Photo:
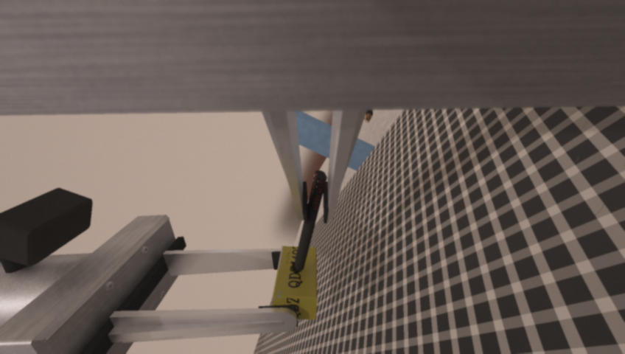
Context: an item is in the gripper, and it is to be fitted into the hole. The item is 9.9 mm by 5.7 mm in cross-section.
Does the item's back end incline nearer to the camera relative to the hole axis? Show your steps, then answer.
If it were straight, the item would be seen about 48° from end-on
It's seen about 44° from end-on
Its back end leans 48 - 44 = 4° nearer to the camera, so its tip points further from the camera
Answer: yes
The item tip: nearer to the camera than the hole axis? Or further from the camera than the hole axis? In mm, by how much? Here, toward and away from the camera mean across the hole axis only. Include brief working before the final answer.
Tip at (299, 265), hole at (297, 266)
Gap along the axis ≈ 2.1 mm
Pushed straight in, it lands at (299, 267)
Its miss has a component of 0.8 px nearer to the camera
Scale that way ≈ 1.06 px/mm
Offset = 0.8 / 1.06 = 0.8 mm
Answer: nearer, 0.8 mm
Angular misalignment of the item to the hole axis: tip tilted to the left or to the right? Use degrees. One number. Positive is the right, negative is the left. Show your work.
Tip at (299, 265)
50 mm back along its center line: (314, 203)
If it were straight, that would be at (301, 198)
The difference has a component of 12.4 px to the right
At about 1.7 px/mm, that's 12.4 / 1.7 = 7.3 mm
Its back end leans asin(7.3 / 50) = 8° that way, so its tip points to the left
Answer: -8
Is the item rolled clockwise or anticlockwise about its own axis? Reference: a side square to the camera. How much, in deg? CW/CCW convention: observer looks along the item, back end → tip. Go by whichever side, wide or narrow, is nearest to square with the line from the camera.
anticlockwise, 19 degrees
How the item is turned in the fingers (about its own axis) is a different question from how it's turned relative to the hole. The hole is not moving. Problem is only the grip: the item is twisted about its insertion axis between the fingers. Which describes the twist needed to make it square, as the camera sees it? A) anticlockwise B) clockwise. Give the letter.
B
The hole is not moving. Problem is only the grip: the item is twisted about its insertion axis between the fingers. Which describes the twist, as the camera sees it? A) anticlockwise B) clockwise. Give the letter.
A
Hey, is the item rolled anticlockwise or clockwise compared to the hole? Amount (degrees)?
anticlockwise, 12 degrees
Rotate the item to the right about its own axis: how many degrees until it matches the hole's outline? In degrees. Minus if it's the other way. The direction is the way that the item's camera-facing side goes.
-12
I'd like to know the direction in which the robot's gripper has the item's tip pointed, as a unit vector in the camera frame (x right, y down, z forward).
[-0.20, 0.87, 0.45]
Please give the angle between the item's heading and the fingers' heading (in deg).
37 degrees
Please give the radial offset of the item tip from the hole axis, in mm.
1.5 mm
